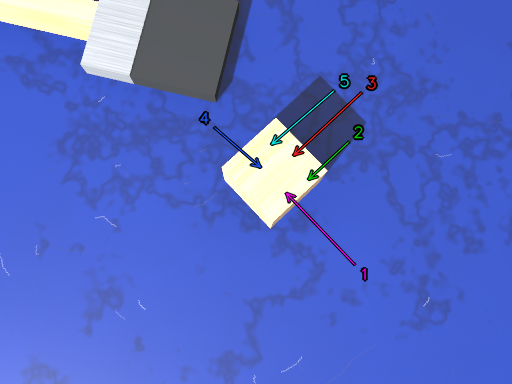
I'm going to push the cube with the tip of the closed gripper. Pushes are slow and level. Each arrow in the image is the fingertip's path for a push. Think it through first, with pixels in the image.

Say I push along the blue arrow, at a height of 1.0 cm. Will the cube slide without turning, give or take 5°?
Center of mass: (273, 175)
Path: (214, 127) to (260, 166)
The line of the push goes through the center of mass.
That leaves almost no lever to turn it.
Answer: Yes.
